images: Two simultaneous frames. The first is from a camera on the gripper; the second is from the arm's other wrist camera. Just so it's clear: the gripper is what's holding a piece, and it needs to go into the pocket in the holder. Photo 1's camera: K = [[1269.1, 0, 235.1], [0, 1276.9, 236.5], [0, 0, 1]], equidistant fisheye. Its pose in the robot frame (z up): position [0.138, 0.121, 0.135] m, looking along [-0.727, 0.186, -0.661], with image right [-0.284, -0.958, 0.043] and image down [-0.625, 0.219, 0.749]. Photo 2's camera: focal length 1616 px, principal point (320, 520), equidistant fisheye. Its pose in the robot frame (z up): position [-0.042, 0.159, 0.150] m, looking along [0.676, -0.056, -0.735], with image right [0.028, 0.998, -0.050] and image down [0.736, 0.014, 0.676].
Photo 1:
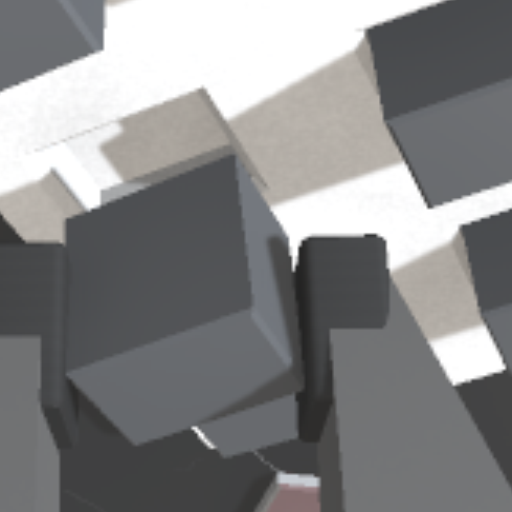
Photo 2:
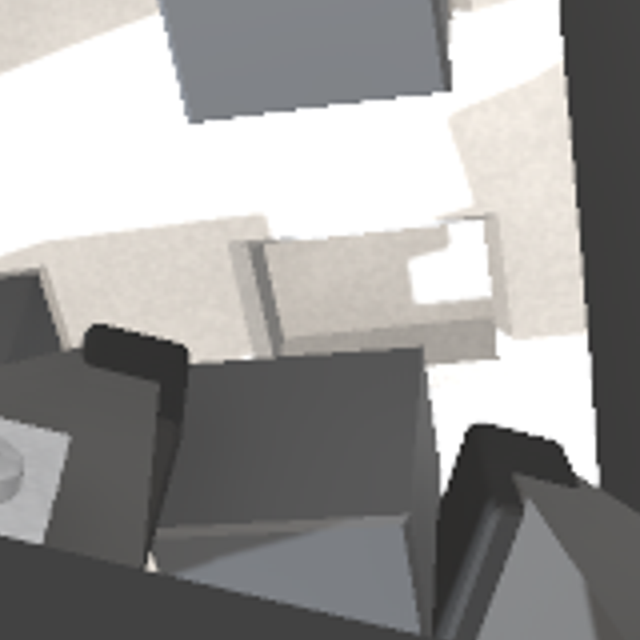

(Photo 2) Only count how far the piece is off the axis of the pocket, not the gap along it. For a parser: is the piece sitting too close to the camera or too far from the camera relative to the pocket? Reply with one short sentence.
It is too far from the camera.
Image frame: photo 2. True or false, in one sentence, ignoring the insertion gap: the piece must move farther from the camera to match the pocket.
False, it must not move farther from the camera.
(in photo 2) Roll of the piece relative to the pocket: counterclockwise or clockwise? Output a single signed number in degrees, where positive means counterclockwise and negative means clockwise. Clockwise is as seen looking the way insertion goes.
0
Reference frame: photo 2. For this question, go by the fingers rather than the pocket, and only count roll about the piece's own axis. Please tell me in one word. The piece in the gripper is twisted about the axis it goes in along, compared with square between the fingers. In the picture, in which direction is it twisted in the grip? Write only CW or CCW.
CCW
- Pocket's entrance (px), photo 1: (145, 173)
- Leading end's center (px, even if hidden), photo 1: (177, 224)
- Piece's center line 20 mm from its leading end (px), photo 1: (189, 378)
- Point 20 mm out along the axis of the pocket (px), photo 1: (144, 313)
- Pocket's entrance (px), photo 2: (376, 312)
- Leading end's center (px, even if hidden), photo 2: (317, 417)
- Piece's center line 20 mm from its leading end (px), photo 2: (291, 588)
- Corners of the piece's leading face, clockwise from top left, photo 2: (195, 364), (417, 348), (436, 469), (226, 481)
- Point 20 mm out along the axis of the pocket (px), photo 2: (370, 460)
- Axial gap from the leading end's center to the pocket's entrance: 11.4 mm
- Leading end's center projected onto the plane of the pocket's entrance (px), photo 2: (324, 337)
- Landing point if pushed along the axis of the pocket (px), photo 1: (176, 147)
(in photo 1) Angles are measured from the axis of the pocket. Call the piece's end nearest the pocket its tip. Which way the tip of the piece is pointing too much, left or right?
It points too much to the left.
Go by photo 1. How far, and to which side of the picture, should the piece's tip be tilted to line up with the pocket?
2° to the right
